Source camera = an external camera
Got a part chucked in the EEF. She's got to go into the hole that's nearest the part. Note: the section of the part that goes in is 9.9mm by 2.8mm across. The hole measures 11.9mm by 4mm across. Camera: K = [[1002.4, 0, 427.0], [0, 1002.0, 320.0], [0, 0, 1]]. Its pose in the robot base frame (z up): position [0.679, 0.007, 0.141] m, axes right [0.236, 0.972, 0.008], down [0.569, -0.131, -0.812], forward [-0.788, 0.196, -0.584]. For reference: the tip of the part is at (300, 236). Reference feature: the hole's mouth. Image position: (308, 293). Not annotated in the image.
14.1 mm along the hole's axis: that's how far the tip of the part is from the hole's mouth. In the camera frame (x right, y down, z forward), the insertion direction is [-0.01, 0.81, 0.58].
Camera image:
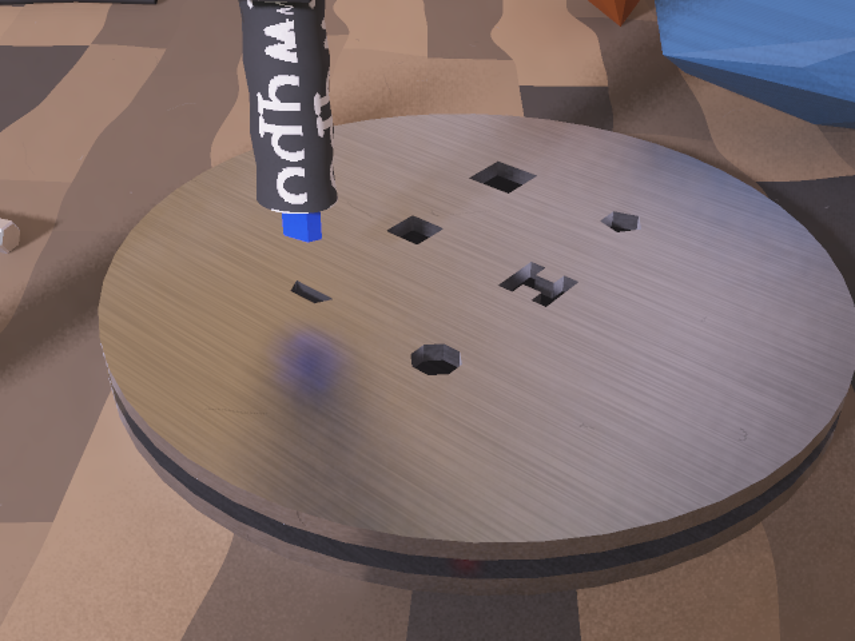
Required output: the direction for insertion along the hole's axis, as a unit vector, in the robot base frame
[0.00, 0.00, -1.00]

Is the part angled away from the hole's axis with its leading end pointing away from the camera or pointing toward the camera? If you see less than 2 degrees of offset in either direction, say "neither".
toward

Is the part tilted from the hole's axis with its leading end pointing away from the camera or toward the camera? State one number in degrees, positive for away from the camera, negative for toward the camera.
-5

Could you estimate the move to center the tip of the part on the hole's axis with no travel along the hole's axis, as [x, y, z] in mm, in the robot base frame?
[1.6, 0.8, 0.0]

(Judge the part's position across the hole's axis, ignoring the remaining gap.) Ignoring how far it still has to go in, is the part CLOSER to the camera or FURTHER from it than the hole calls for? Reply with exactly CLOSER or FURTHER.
FURTHER

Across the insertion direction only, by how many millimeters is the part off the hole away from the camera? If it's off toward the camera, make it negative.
+1.5 mm

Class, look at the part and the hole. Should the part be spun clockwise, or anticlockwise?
clockwise

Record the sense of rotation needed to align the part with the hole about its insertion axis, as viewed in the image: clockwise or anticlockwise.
clockwise

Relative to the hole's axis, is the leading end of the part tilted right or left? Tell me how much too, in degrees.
0 degrees

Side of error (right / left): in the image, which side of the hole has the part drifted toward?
Left

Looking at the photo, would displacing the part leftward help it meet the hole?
No

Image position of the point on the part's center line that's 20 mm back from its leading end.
(293, 150)

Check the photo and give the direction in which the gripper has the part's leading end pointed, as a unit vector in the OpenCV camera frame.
[0.01, 0.86, 0.51]

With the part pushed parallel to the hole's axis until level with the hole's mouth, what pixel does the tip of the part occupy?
(304, 290)

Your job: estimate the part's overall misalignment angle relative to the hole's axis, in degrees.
5
